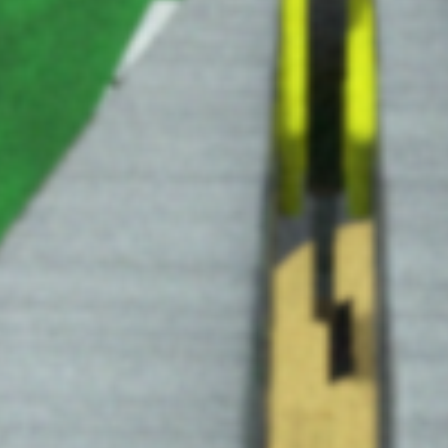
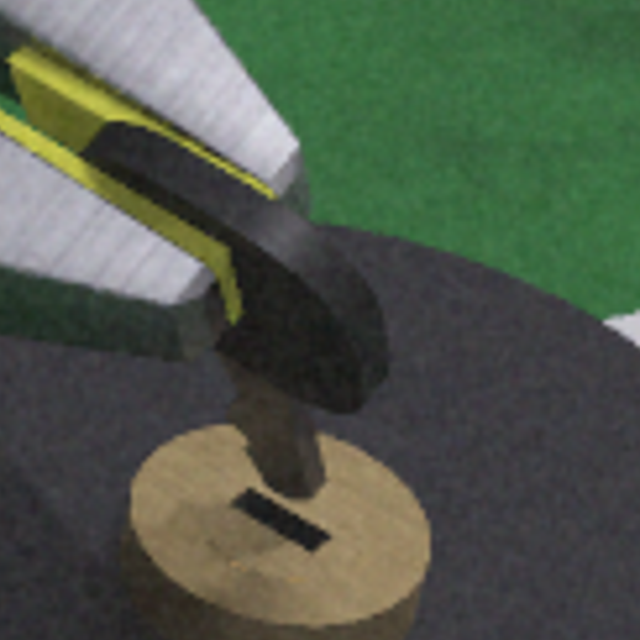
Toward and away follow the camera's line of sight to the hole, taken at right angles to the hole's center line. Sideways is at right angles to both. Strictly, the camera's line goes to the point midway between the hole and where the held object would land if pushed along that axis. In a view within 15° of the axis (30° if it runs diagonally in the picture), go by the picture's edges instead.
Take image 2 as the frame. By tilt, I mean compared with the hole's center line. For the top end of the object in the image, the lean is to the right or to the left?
left
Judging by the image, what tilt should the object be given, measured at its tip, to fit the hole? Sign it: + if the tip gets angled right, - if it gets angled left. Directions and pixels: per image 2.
-11°
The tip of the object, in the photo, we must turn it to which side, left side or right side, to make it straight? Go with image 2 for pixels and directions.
left
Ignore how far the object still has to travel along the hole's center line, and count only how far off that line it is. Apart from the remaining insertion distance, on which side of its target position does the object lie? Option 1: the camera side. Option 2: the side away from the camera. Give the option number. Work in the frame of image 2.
1
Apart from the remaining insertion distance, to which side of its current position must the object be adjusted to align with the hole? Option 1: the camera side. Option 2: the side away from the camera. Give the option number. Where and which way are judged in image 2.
2
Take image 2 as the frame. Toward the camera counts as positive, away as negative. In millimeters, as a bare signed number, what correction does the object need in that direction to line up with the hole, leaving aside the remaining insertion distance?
-0.6
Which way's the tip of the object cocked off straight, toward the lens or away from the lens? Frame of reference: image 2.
Away
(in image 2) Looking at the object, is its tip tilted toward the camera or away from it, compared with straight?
away
